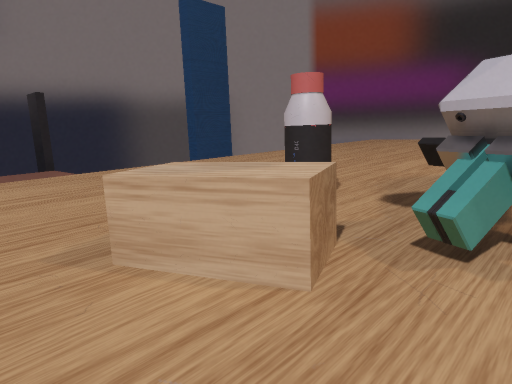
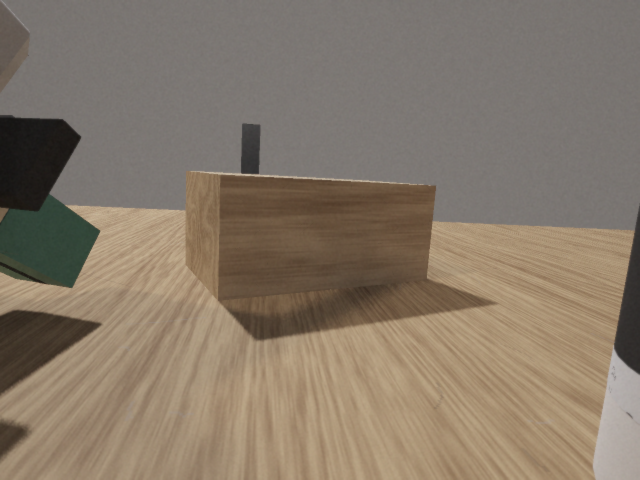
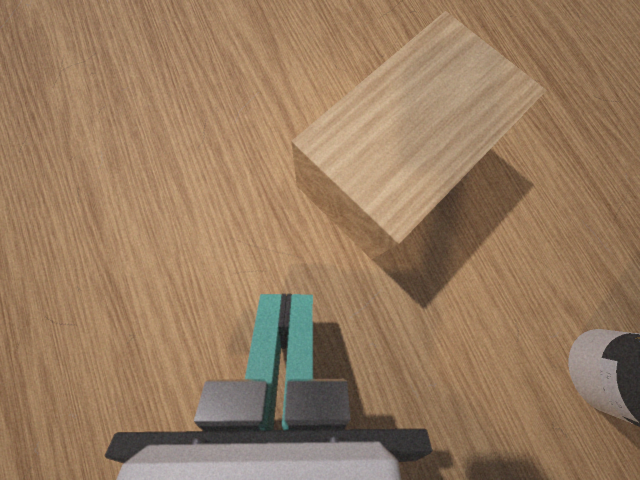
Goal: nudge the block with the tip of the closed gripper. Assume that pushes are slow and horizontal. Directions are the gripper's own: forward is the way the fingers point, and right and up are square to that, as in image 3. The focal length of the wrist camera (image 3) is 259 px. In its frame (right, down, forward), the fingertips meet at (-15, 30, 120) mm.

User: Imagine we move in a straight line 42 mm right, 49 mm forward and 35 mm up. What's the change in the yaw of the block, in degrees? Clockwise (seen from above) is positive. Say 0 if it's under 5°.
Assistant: 0

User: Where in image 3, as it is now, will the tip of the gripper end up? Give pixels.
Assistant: (372, 187)

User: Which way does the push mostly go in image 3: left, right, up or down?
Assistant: up

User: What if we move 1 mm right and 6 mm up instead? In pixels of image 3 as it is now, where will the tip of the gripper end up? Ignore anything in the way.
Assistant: (288, 298)

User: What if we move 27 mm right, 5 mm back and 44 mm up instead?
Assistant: (360, 246)
